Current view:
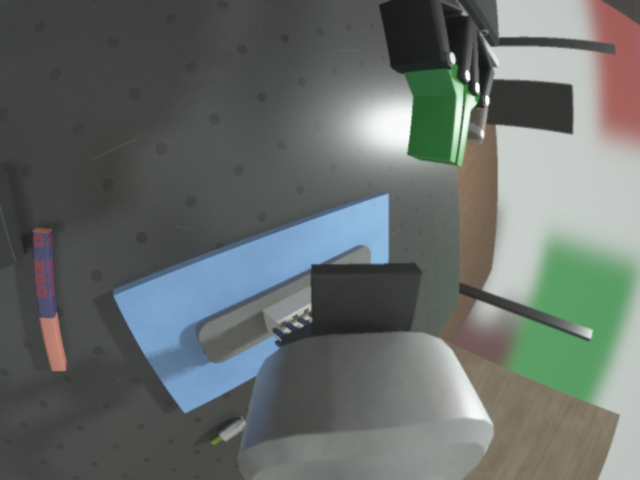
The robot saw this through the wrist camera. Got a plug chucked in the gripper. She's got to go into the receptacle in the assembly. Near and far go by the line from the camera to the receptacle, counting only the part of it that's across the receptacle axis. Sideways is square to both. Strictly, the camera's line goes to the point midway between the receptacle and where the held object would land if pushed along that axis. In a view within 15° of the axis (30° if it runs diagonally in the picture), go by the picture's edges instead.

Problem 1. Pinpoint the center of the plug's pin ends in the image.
(299, 325)

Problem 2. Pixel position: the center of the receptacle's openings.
(307, 317)

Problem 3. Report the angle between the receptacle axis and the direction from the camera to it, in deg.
49 degrees

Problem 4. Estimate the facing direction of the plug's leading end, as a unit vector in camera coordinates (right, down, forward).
[-0.63, -0.12, 0.77]

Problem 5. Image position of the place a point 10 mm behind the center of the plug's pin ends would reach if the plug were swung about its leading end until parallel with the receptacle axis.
(310, 333)

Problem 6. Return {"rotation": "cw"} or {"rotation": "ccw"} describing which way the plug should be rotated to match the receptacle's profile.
{"rotation": "ccw"}

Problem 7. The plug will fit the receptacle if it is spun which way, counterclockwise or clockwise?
counterclockwise

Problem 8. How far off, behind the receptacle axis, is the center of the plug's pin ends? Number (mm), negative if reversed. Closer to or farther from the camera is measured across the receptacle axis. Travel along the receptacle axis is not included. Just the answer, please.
-4.1

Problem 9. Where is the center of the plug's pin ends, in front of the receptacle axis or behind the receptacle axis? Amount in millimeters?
In front, 4.1 mm

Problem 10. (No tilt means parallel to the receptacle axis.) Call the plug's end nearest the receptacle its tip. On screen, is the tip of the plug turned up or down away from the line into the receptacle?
down

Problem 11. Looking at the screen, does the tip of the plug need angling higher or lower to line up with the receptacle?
Higher

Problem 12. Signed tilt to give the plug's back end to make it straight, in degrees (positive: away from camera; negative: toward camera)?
+6°

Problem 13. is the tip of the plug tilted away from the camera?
yes
